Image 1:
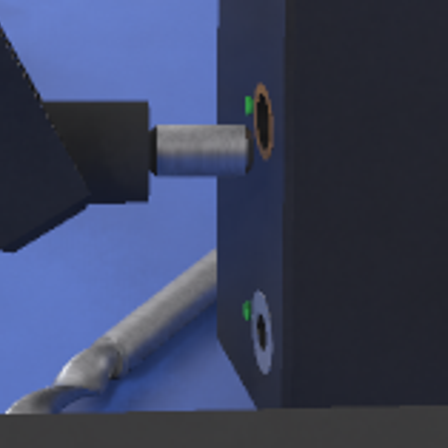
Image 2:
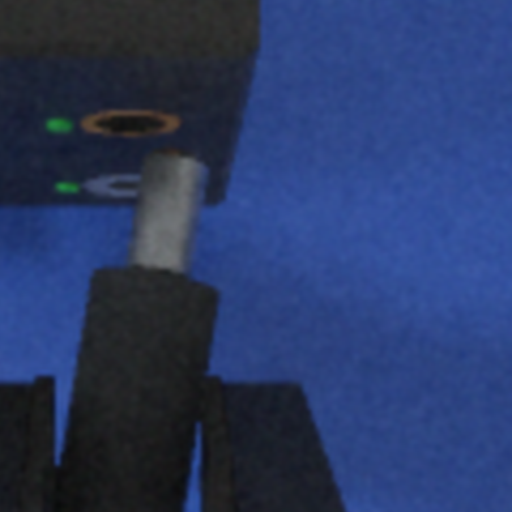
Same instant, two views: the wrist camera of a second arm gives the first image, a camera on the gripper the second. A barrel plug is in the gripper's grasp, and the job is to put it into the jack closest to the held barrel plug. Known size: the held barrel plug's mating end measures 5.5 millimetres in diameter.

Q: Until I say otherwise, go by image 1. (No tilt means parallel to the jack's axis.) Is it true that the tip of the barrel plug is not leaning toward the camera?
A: No
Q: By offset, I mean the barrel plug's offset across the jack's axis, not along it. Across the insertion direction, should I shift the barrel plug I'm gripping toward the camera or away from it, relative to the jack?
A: I should shift it away from the camera.
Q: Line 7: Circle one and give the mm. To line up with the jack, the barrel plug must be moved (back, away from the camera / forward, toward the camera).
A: Back, away from the camera, 3.1 mm
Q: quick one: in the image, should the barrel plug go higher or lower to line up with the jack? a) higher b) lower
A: a
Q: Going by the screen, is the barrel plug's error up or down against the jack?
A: The error is down on the screen.
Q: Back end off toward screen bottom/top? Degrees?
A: Toward screen top, 4°
